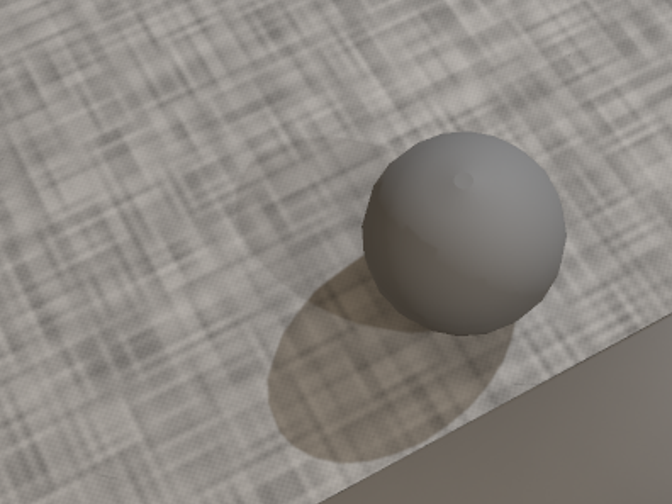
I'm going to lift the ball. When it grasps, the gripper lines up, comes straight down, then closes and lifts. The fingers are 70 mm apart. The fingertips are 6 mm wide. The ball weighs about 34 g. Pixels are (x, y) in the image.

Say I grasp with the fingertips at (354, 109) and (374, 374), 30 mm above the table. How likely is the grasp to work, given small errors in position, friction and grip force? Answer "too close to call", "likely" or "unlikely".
unlikely
